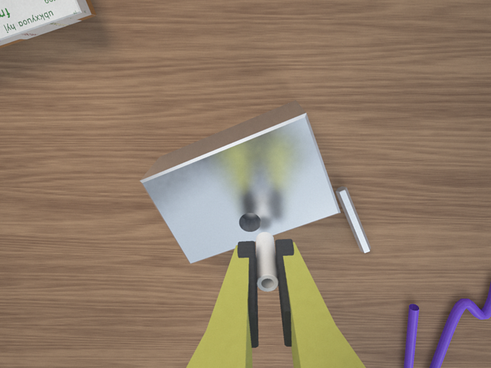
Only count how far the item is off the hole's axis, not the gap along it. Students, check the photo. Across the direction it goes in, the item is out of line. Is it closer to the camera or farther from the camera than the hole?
Farther

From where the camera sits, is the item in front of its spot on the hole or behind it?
behind

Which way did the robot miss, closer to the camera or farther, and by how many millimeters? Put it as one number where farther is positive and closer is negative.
+5 mm

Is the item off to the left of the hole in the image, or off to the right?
It's off to the right.

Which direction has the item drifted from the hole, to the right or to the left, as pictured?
It has drifted to the right.
